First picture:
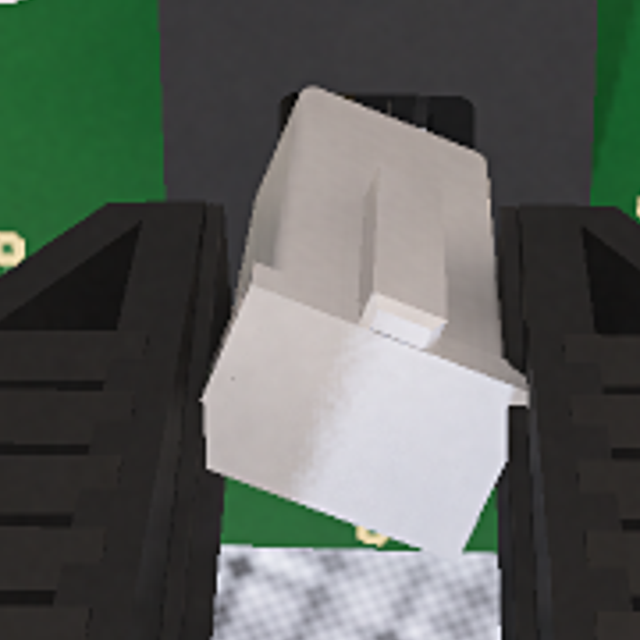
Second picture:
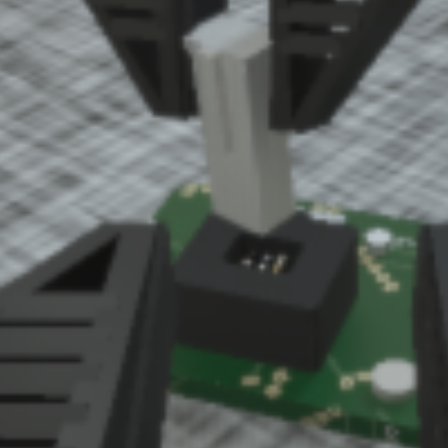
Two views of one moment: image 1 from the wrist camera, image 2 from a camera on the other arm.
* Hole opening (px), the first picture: [376, 162]
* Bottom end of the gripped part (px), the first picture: [370, 181]
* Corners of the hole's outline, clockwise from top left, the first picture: [278, 92], [475, 96], [473, 232], [280, 227]
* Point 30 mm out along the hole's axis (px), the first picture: [327, 440]
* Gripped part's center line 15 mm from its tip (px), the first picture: [362, 313]
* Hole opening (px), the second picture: [263, 252]
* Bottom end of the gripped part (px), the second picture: [254, 213]
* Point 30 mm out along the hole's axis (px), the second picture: [249, 47]
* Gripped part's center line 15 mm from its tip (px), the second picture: [242, 109]
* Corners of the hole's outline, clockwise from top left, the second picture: [240, 231], [306, 243], [288, 274], [220, 261]
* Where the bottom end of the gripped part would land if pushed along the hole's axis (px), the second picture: [257, 259]
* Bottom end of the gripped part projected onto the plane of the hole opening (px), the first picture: [379, 129]

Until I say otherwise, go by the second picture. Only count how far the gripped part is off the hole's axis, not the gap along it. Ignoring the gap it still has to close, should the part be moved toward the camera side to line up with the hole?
No

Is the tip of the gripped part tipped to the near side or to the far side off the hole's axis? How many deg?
Near side, 1°

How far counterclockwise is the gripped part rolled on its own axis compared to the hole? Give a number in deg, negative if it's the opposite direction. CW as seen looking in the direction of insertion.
-23

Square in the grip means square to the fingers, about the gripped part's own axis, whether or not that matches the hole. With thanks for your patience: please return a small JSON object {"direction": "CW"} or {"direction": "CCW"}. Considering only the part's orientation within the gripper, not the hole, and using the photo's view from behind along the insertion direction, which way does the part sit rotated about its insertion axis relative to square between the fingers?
{"direction": "CW"}

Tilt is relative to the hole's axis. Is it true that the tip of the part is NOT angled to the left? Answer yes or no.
yes

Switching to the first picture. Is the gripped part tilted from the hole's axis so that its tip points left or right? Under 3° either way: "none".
none
